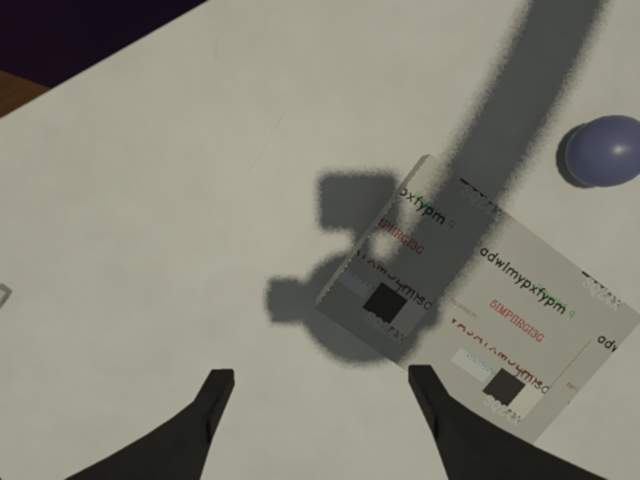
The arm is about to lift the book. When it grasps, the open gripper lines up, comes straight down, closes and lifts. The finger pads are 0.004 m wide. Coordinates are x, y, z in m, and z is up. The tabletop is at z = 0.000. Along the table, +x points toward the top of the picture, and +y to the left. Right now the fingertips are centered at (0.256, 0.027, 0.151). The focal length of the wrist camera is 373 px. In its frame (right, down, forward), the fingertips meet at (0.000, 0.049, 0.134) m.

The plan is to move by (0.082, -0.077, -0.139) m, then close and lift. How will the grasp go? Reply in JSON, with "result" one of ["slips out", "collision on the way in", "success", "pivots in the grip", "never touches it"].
{"result": "slips out"}
